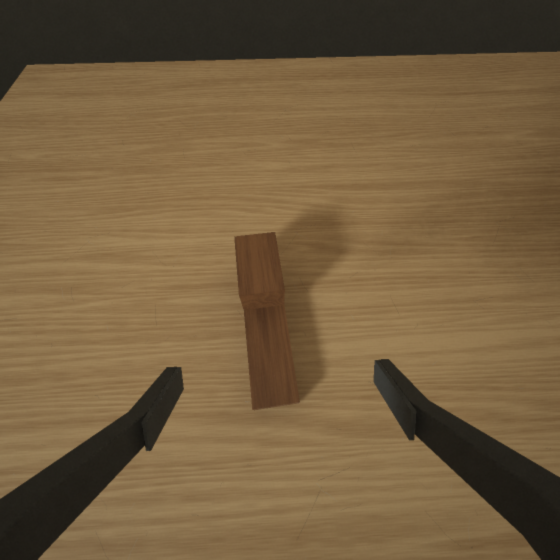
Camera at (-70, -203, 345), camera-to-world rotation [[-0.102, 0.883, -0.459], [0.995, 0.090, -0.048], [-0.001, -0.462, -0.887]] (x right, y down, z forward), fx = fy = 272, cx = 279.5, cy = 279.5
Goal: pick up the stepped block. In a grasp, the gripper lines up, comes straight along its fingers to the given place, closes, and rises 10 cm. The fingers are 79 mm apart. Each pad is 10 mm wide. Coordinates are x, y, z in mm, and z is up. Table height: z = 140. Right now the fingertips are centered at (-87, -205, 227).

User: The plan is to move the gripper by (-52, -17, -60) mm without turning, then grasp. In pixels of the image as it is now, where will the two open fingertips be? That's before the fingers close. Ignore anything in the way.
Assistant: (206, 309) and (319, 306)

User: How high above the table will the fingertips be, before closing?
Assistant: 27 mm

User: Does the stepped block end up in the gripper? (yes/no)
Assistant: no

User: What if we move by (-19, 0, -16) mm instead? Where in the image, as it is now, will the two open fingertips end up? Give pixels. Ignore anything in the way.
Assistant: (203, 342) and (361, 337)

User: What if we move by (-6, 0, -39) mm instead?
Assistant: (208, 377) and (351, 371)

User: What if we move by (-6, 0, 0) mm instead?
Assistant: (187, 363) and (373, 356)

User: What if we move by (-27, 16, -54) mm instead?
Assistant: (245, 348) and (370, 343)
